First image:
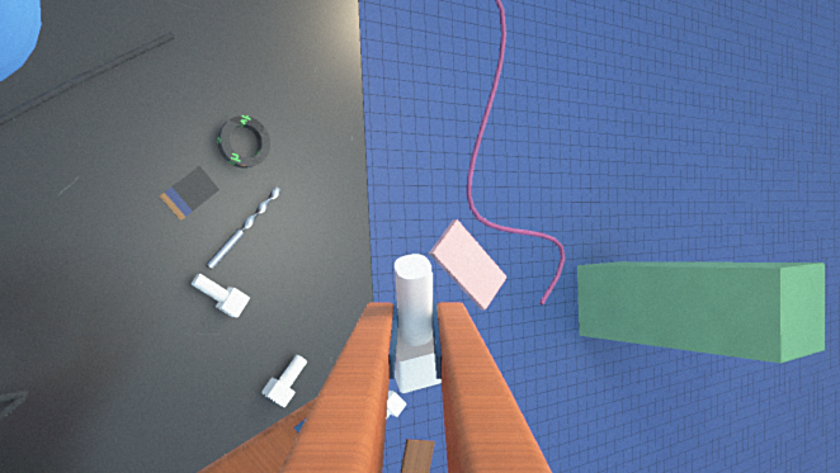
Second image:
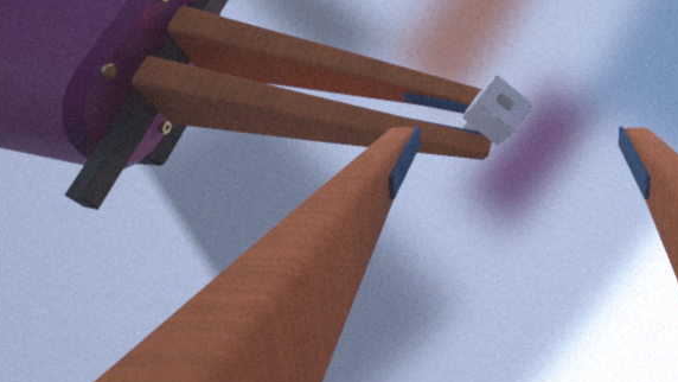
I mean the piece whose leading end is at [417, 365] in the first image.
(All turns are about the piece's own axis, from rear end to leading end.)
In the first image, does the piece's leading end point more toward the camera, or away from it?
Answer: away

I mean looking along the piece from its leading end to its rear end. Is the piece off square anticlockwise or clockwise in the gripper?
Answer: clockwise
